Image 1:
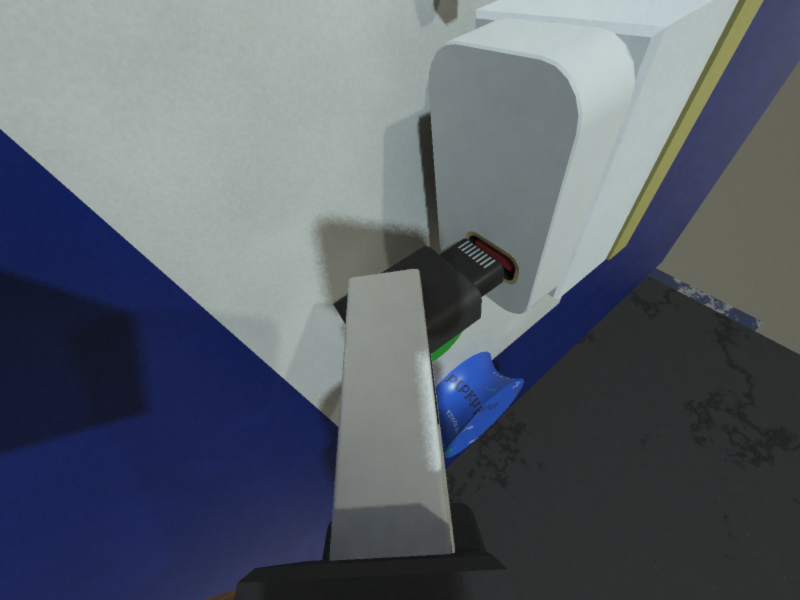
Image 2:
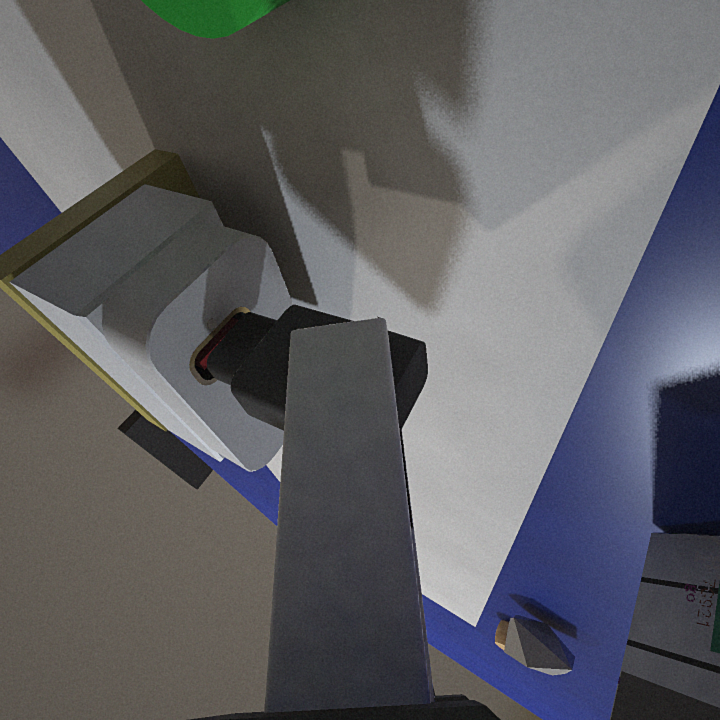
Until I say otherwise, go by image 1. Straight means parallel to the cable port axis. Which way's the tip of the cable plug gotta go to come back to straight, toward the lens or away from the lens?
Away

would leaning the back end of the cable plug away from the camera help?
no

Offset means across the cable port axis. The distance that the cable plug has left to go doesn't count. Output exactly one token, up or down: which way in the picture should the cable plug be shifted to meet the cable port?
down
